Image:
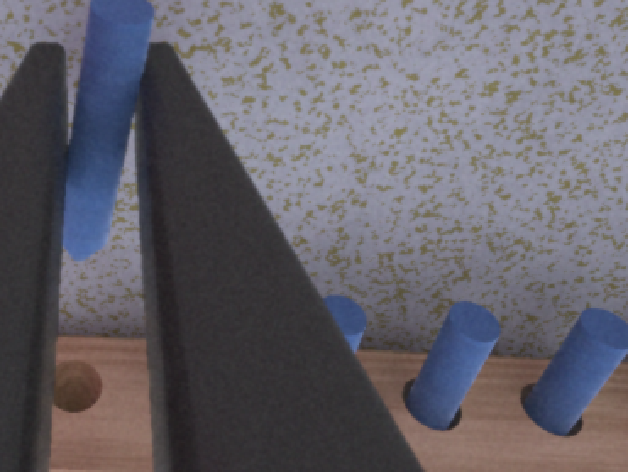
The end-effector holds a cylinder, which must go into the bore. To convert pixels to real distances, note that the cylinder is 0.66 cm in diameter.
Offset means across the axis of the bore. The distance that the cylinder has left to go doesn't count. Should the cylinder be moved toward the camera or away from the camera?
away from the camera
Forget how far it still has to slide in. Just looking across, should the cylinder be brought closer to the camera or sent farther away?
farther away
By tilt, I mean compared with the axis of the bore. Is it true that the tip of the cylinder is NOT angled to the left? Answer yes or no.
no
